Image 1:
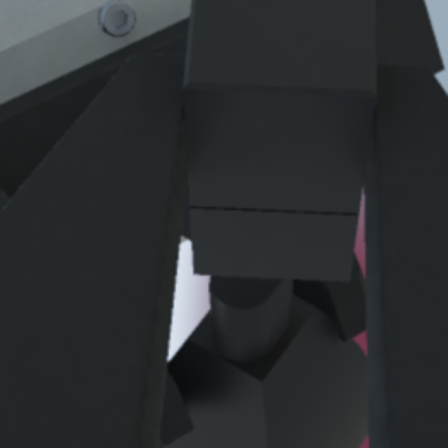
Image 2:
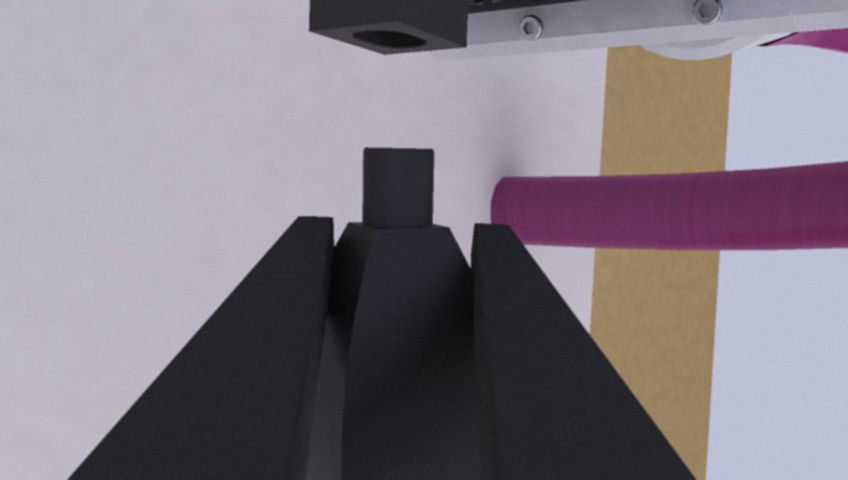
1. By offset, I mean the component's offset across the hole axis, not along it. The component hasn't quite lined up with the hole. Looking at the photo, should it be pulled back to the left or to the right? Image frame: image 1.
It should be pulled back to the right.

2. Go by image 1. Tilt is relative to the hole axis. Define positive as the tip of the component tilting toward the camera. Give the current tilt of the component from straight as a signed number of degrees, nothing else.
-4
